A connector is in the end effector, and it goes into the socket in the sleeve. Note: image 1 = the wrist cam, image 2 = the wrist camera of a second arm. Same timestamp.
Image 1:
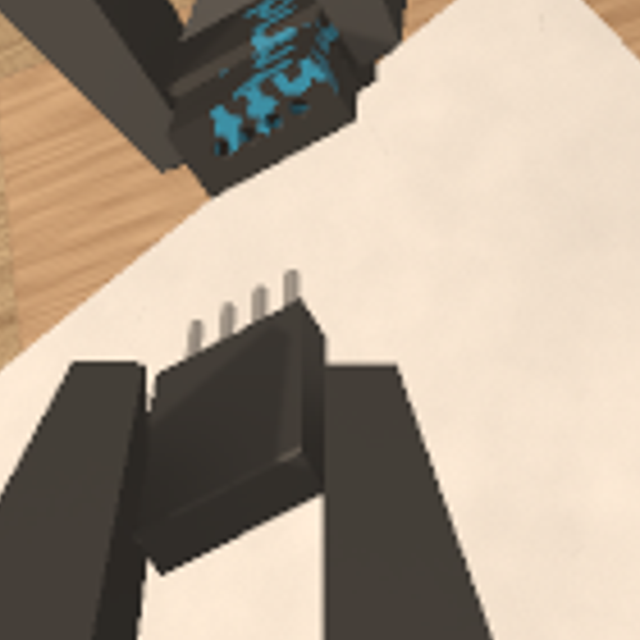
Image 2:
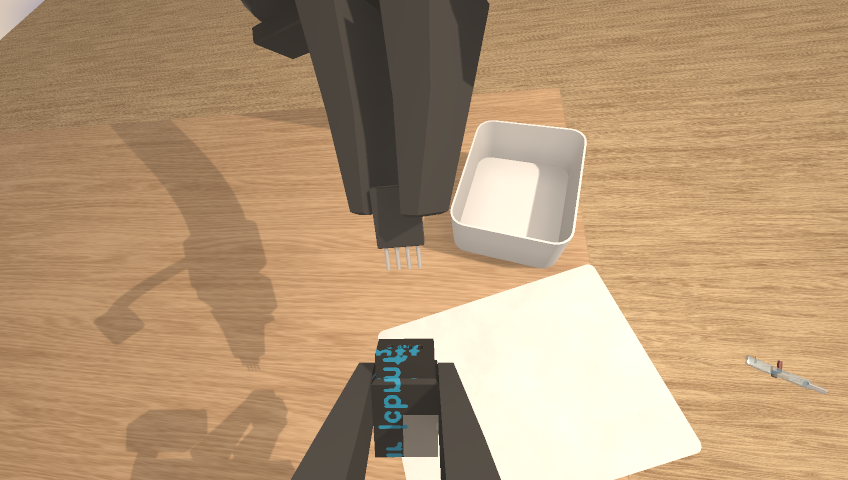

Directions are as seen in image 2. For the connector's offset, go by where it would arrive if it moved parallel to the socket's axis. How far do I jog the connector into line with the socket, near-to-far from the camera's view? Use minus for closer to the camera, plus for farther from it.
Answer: -2 mm
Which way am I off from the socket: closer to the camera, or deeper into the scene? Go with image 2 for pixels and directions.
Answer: Deeper into the scene.
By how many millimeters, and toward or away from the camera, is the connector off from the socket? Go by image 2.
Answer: 2 mm away from the camera.
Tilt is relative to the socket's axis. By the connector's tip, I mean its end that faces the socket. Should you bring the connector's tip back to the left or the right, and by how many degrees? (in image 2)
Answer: The left, 5°
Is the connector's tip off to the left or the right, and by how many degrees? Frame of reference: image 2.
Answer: The right, 5°
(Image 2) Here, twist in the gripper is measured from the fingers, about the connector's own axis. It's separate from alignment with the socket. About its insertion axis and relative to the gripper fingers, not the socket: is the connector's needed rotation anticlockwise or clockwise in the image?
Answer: clockwise
